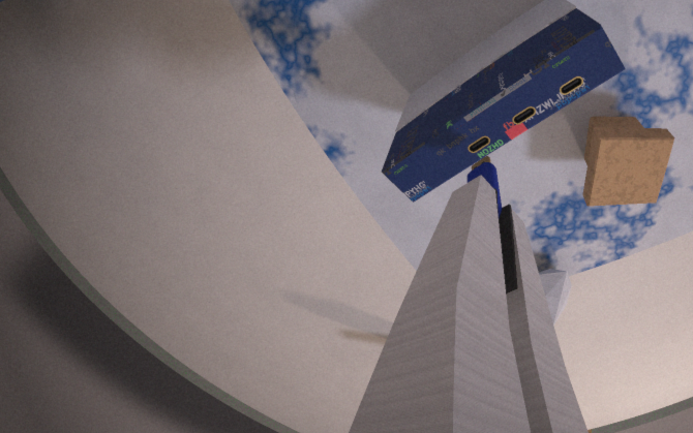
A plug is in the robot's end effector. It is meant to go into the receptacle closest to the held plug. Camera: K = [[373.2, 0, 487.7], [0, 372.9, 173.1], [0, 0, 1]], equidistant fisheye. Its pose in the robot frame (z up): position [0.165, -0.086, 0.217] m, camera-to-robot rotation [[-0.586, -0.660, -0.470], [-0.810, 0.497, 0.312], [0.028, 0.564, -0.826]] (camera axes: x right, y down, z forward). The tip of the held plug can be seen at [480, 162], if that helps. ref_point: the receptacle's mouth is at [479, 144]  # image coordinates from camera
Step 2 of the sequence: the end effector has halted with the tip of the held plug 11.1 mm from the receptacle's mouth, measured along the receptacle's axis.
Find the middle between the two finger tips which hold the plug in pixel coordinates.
[489, 204]
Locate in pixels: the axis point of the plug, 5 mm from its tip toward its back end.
[481, 169]
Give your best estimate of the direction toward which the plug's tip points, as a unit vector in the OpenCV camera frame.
[-0.06, -0.55, 0.84]
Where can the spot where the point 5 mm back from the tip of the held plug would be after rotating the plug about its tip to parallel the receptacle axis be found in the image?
[480, 170]
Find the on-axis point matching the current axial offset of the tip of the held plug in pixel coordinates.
[479, 159]
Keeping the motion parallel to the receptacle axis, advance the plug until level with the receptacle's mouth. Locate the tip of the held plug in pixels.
[480, 147]
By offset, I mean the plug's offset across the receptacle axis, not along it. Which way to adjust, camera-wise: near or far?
Near.
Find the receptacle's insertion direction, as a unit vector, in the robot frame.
[0.00, 0.00, -1.00]
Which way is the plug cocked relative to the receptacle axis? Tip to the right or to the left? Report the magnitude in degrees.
2 deg left
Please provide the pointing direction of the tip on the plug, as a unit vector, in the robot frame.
[0.00, 0.04, -1.00]
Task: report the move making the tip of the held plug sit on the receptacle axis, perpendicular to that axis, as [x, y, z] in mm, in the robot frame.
[1.6, -0.5, 0.0]
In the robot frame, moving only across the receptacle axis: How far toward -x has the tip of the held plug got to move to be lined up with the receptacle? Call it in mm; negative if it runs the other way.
-1.6
